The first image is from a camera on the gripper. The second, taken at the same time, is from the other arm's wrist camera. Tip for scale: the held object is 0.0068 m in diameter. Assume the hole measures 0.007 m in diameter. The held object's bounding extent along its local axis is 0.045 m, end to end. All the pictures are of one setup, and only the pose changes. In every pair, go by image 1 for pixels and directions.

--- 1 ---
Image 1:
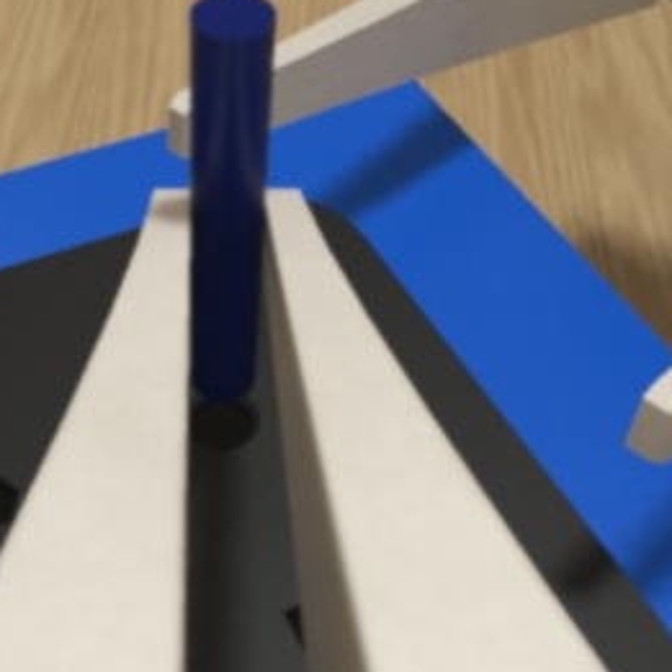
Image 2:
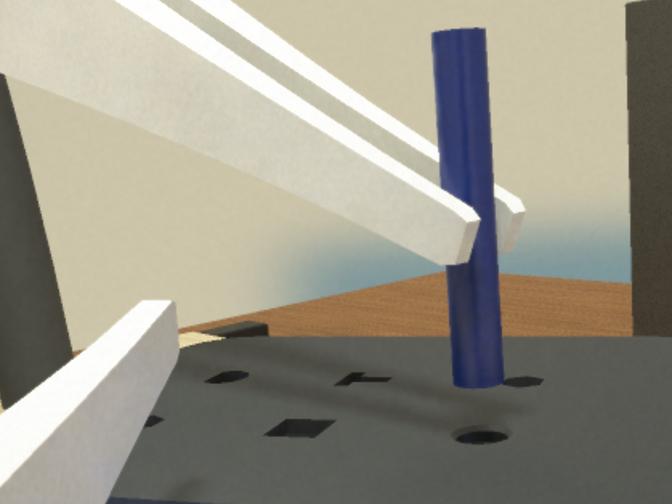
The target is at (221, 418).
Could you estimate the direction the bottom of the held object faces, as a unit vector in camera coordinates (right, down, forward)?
[0.01, 0.71, 0.70]

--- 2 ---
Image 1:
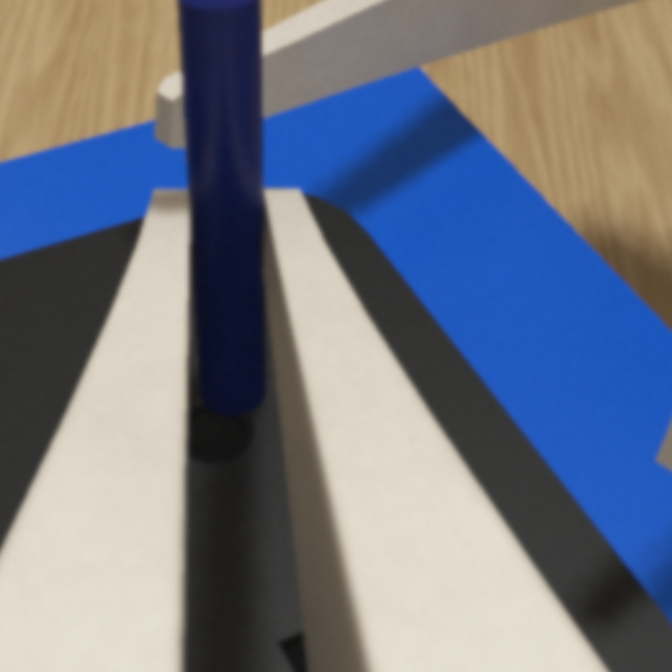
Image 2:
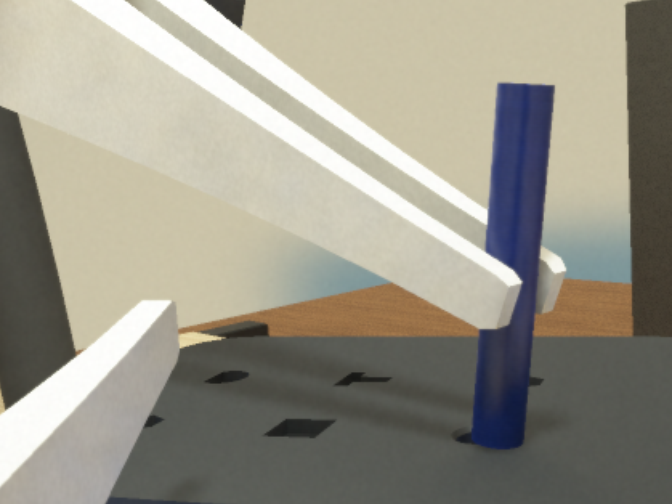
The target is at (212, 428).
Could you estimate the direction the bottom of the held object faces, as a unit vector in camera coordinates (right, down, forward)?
[0.05, 0.79, 0.61]

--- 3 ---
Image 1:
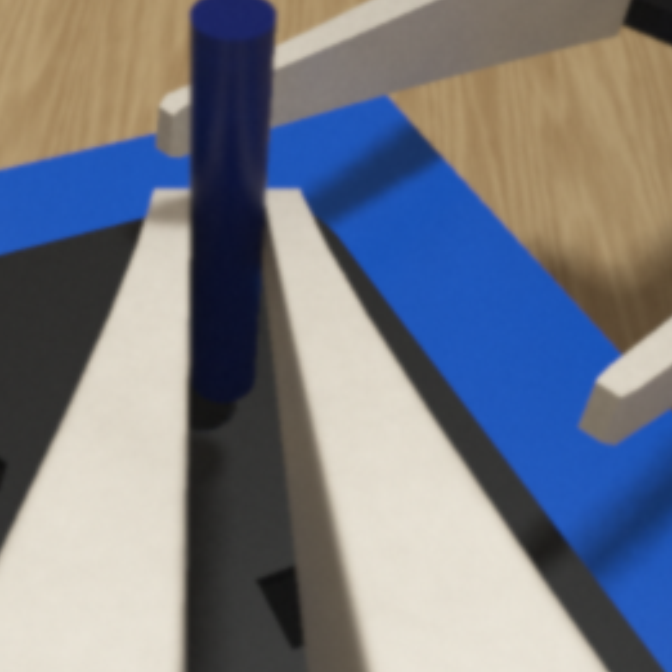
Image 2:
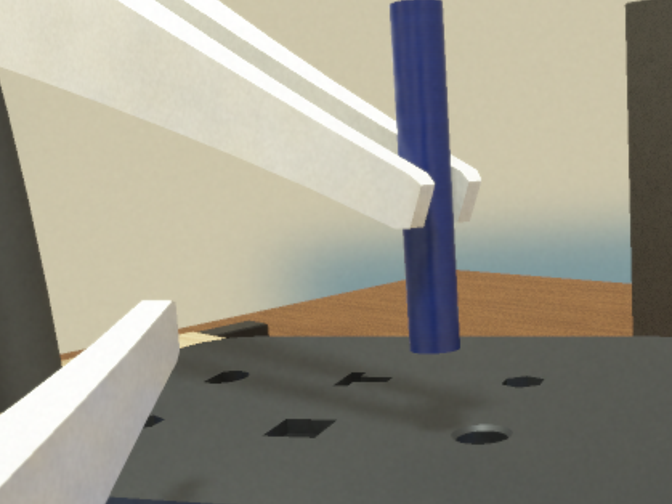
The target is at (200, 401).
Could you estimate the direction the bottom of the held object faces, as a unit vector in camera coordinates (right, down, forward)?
[0.01, 0.71, 0.70]

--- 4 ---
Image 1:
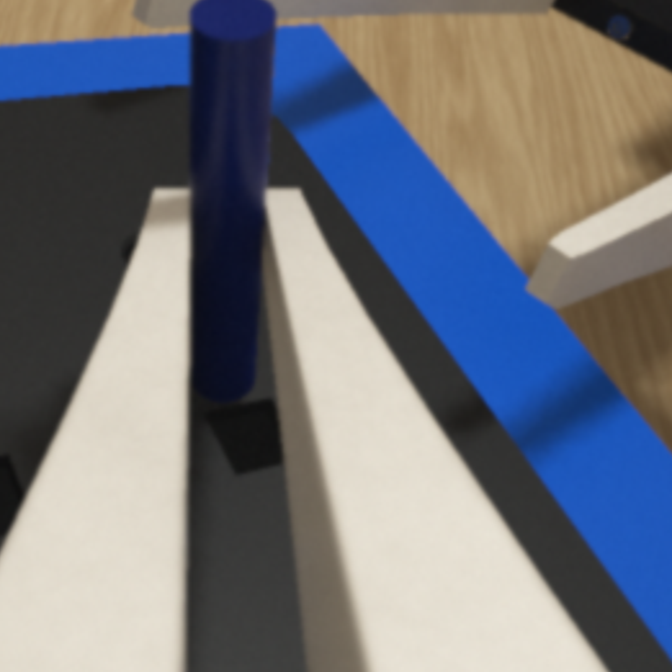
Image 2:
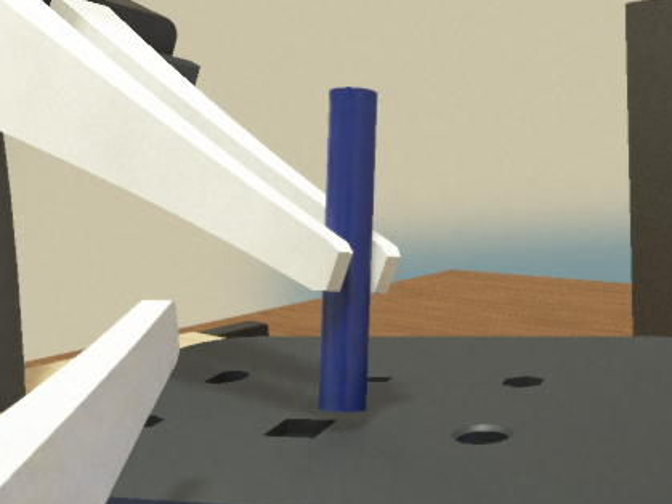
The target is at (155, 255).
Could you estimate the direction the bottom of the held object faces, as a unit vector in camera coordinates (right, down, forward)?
[0.01, 0.71, 0.70]

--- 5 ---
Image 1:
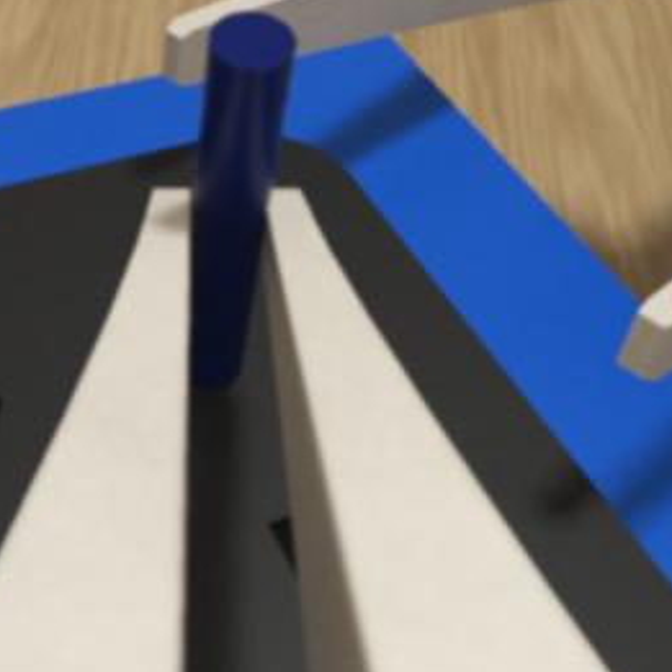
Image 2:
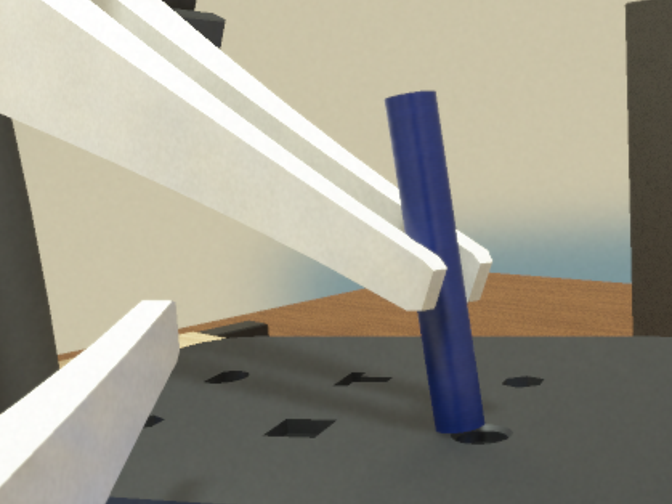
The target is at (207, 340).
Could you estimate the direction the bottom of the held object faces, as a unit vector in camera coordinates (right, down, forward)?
[-0.06, 0.63, 0.77]
